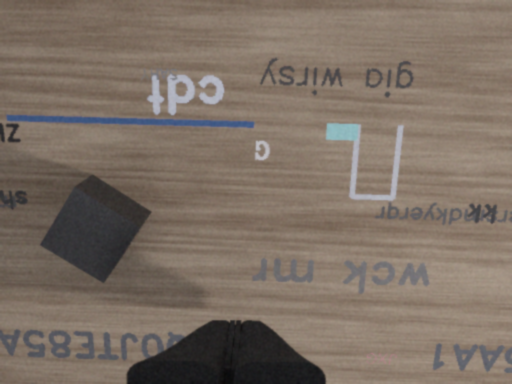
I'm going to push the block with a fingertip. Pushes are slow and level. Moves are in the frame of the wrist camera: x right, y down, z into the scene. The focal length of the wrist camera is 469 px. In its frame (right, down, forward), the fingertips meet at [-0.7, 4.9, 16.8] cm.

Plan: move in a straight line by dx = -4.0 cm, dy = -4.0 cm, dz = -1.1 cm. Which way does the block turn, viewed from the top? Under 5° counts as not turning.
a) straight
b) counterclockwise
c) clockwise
b
